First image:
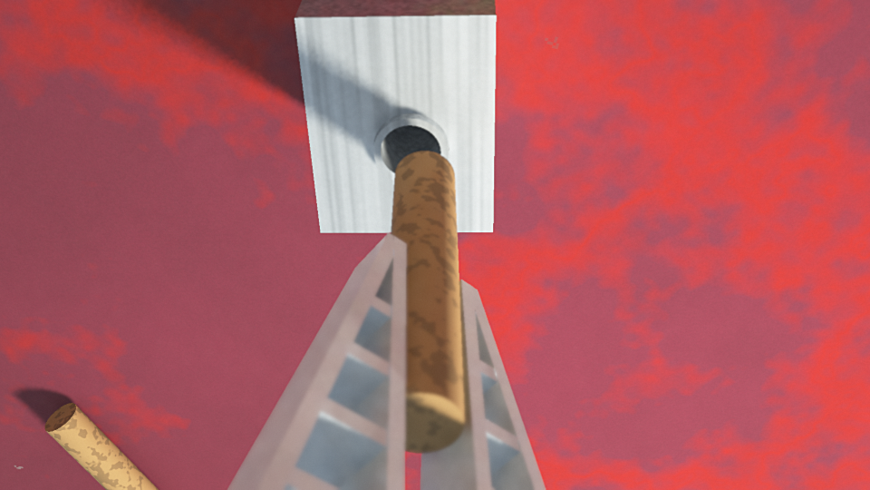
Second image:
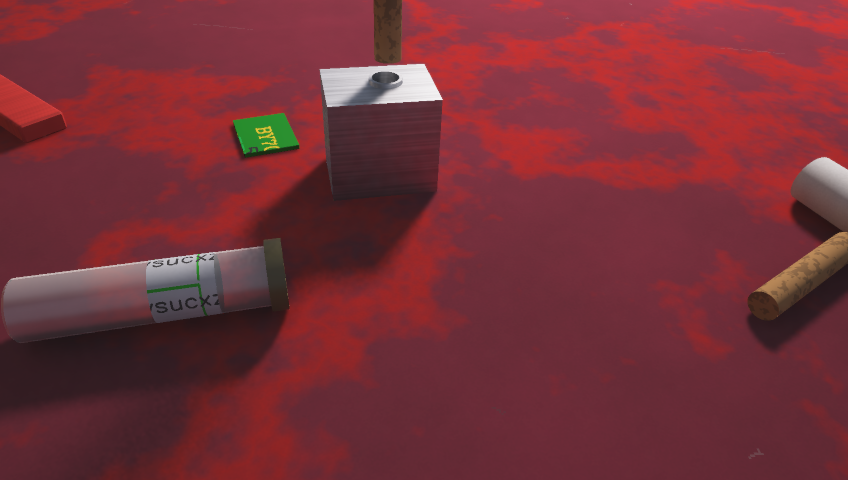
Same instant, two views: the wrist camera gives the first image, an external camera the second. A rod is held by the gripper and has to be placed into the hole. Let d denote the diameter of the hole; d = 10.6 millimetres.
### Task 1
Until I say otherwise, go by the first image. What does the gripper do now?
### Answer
Tilt the rod's tail end 2° left, pivoting on its tip. Shift the rod 3 mm left and 1 mm closer to the camera. Then guide it straight in.
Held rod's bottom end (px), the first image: [424, 177]
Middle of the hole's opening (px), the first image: [410, 152]
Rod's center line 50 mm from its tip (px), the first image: [421, 387]
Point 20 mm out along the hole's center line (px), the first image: [403, 215]
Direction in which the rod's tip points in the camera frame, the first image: [0.00, -0.59, 0.81]
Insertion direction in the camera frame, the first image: [0.04, -0.58, 0.81]
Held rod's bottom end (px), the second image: [387, 58]
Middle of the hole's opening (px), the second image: [385, 77]
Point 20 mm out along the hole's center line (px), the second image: [385, 25]
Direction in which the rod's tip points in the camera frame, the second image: [-0.04, 0.80, 0.60]
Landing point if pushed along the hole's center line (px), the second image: [387, 74]
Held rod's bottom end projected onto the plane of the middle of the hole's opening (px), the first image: [426, 158]
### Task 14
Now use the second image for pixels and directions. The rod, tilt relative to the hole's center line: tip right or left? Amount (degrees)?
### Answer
0°
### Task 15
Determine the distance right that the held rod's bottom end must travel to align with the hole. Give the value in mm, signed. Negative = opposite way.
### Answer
-1
